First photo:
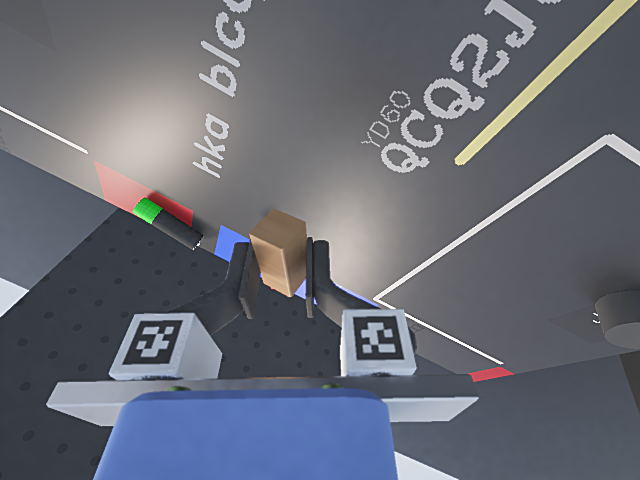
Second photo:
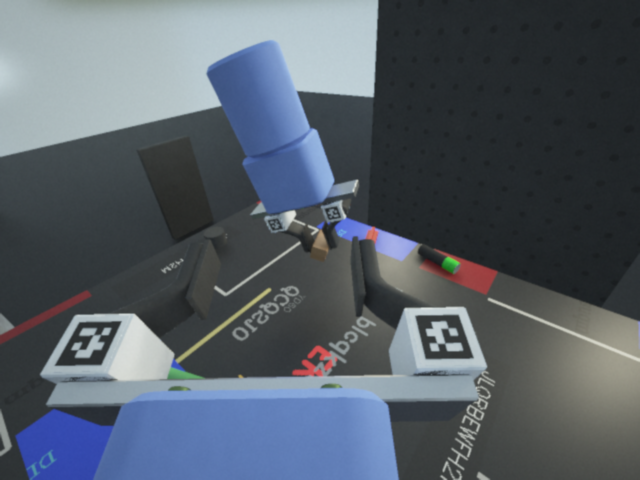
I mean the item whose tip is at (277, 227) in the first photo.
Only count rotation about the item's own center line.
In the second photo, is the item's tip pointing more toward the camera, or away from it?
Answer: Toward
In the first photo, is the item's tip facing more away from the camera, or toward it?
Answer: Toward
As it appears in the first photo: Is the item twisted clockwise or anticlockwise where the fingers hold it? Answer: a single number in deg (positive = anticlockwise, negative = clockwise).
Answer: -32
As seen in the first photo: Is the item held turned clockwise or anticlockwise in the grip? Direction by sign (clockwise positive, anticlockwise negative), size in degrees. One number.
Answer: +32
